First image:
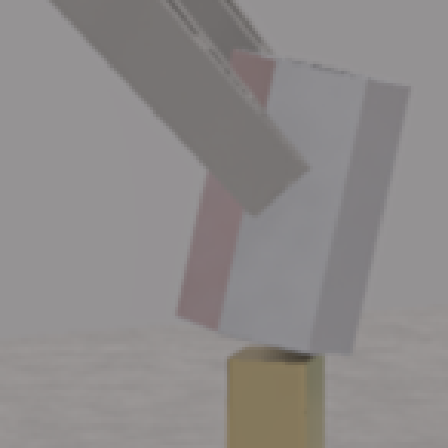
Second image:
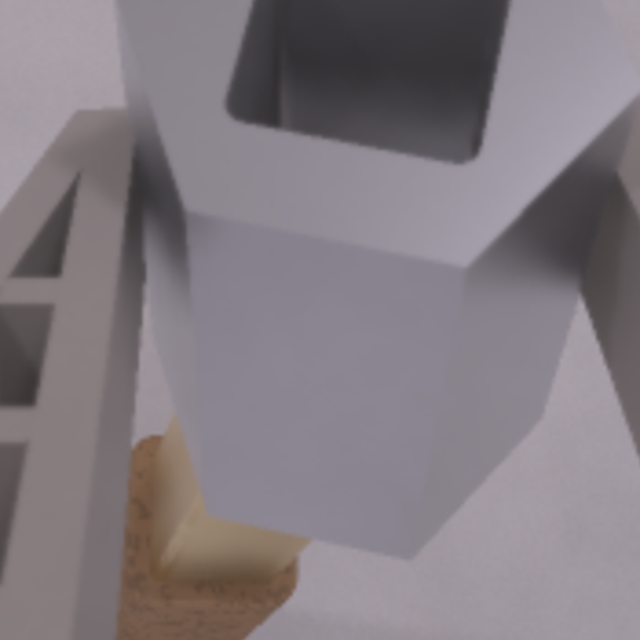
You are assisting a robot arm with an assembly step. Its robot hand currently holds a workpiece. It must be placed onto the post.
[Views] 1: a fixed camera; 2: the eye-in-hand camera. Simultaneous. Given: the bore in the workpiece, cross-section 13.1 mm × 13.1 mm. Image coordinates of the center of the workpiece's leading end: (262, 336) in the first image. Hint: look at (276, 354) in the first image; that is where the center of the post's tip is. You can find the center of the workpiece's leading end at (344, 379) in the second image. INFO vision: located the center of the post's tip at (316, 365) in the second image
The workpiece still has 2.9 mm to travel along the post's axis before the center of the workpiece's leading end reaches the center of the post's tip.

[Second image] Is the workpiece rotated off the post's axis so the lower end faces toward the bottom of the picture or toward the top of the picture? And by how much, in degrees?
10 deg down
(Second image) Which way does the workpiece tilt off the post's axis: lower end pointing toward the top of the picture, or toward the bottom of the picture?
down
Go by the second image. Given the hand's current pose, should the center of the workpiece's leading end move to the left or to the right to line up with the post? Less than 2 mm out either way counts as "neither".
neither
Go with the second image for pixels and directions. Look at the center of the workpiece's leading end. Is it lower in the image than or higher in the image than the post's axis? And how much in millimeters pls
1.7 mm lower
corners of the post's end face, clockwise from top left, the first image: (224, 358), (249, 344), (327, 349), (304, 364)
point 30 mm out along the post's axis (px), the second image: (403, 234)
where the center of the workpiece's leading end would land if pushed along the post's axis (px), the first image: (262, 355)
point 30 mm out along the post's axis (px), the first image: (277, 163)
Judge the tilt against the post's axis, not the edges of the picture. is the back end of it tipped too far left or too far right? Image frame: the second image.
left
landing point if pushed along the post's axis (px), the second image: (337, 389)
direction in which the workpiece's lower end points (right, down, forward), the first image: [-0.20, 0.97, 0.09]
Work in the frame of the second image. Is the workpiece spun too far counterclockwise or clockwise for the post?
Clockwise
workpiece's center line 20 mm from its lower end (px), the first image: (290, 211)
